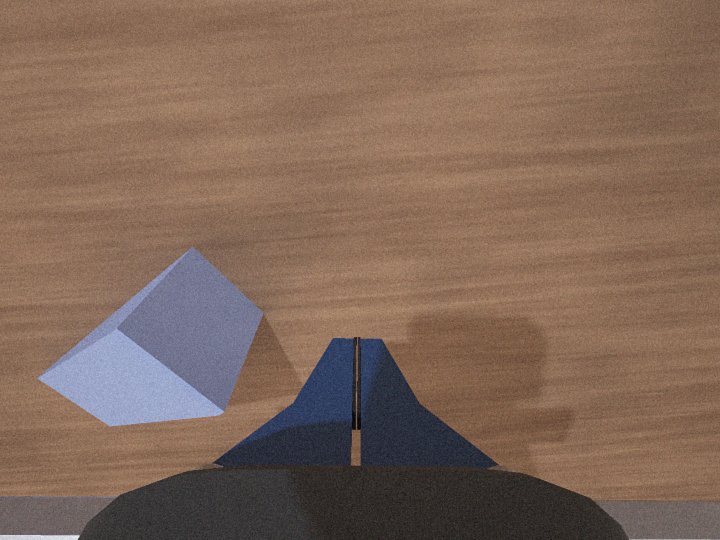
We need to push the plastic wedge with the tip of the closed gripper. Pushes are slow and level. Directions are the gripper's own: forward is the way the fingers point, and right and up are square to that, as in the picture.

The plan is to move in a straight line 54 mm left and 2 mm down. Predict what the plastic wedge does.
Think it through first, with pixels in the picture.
The push goes from (357, 345) to (140, 350).
In the picture, it goes mostly left.
The center of mass is at (150, 354). Projected to the push's height, it's at (112, 406).
The push's line passes above the center of mass.
Pushing left, above the center of mass, turns it counterclockwise.
Answer: It slides, and turns counterclockwise by about 15° (seen from above).

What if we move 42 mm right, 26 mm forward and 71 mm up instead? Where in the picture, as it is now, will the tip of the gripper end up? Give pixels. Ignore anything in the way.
(546, 23)

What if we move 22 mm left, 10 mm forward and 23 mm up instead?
(269, 244)

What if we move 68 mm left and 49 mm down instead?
(133, 472)
